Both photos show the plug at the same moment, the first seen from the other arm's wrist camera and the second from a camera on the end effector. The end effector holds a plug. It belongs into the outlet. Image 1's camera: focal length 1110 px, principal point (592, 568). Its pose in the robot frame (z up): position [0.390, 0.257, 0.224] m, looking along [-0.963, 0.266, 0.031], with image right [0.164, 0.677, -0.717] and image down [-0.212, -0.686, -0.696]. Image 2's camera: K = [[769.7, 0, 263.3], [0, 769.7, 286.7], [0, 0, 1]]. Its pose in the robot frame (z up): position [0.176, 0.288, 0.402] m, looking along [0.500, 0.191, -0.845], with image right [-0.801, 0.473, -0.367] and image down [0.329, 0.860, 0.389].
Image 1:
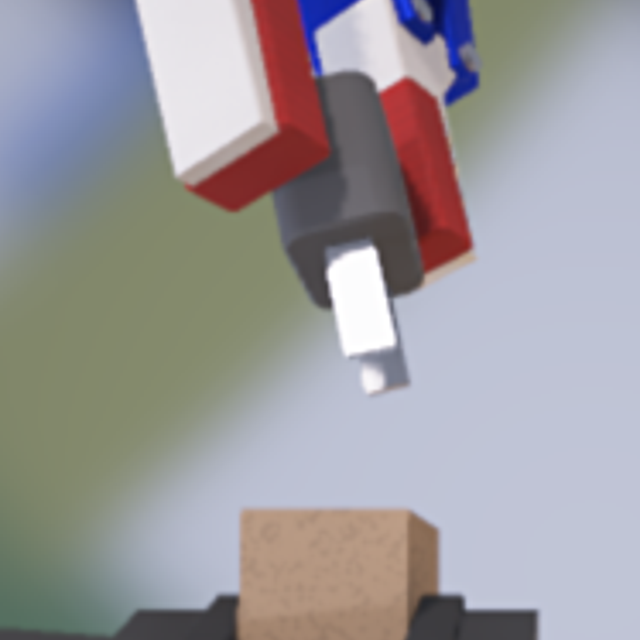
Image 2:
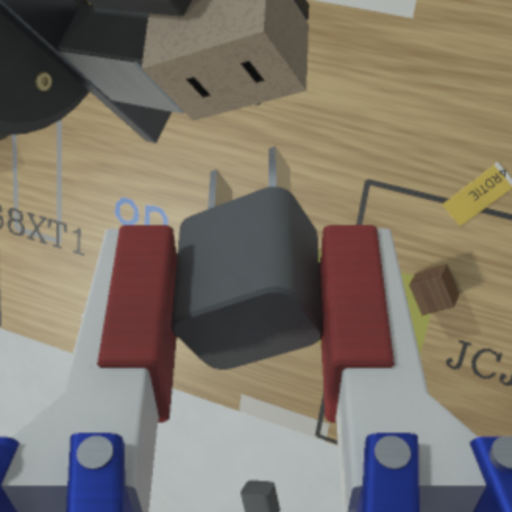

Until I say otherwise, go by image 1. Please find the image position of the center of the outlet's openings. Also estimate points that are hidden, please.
(349, 520)
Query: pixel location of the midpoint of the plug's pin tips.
(381, 373)
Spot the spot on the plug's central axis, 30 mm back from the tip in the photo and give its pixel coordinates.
(340, 182)
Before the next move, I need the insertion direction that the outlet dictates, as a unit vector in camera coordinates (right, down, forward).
[0.00, 1.00, -0.06]
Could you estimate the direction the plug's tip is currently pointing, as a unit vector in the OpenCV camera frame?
[0.24, 0.94, -0.23]
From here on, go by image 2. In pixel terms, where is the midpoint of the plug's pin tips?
(250, 168)
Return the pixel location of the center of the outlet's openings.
(225, 80)
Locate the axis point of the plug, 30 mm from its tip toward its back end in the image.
(248, 288)
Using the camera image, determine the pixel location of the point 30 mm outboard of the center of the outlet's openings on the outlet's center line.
(214, 210)
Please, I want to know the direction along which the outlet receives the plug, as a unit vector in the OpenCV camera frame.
[0.05, -0.92, 0.38]
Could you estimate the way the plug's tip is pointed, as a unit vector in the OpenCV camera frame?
[0.00, -0.77, 0.63]
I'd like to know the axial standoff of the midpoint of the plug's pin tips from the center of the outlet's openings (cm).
2.1 cm
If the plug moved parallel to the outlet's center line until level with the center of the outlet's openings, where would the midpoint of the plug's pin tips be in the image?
(255, 81)
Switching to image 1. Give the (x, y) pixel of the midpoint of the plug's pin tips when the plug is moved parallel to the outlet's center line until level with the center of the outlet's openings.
(379, 524)
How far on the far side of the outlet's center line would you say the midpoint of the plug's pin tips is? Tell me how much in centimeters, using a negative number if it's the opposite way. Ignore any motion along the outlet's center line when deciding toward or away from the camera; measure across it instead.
0.5
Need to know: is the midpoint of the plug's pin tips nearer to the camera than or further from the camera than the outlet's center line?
Further
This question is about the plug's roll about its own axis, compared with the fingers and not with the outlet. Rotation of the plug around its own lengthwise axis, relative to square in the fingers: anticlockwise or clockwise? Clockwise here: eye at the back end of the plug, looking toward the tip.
Anticlockwise
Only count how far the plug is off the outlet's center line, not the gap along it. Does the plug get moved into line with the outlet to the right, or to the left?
left
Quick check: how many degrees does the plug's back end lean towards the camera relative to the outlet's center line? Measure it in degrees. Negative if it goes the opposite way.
-13
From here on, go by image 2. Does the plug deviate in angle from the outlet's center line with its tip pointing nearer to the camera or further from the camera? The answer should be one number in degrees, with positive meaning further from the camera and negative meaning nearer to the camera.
17
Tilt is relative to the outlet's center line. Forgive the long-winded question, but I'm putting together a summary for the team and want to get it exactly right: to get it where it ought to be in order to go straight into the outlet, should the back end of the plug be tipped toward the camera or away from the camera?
Away
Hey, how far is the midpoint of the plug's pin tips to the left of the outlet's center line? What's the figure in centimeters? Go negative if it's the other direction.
-0.6
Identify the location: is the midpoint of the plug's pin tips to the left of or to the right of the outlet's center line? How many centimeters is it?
Right, 0.6 cm
